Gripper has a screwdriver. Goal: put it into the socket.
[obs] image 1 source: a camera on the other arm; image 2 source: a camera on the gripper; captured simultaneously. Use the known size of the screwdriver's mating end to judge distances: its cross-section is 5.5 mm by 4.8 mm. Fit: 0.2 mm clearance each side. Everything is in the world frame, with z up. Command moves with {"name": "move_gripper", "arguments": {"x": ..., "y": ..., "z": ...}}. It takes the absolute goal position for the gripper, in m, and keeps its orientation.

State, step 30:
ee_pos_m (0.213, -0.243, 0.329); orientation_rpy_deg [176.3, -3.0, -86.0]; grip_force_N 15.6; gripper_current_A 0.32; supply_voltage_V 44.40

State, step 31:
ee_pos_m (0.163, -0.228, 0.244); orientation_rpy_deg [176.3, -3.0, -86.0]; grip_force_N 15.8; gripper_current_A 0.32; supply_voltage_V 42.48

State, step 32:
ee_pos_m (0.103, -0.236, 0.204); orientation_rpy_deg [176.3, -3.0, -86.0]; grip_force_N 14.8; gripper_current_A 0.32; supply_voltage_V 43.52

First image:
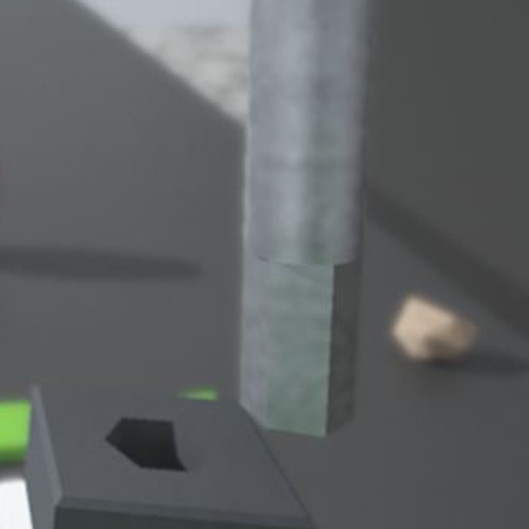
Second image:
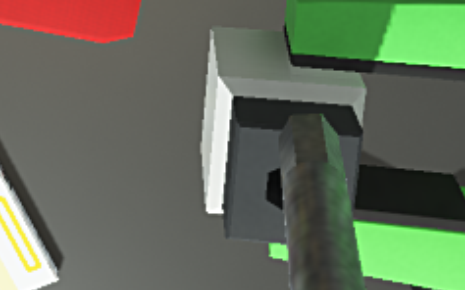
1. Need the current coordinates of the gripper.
(0.103, -0.236, 0.204)

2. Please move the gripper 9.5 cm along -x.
{"name": "move_gripper", "arguments": {"x": 0.008, "y": -0.236, "z": 0.204}}

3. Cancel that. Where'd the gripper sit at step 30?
(0.213, -0.243, 0.329)
